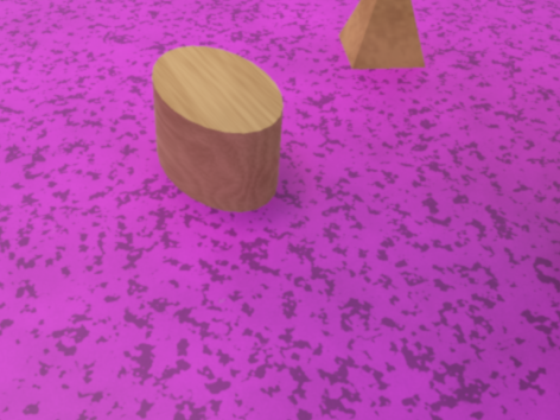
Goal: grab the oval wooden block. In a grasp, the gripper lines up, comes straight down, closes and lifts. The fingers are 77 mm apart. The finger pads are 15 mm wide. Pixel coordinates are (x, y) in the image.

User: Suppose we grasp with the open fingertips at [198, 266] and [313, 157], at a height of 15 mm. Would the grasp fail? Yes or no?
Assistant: Yes
